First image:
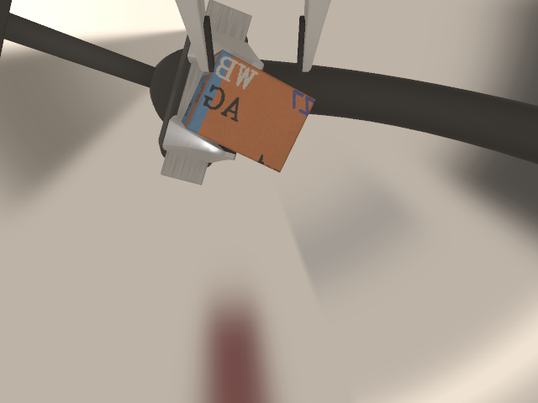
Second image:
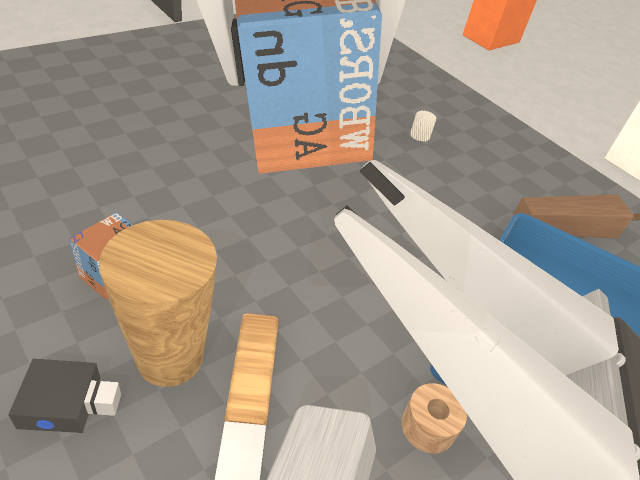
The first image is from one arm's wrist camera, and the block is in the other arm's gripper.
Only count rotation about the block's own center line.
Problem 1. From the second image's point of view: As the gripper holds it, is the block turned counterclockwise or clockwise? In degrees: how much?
8.5 deg counterclockwise
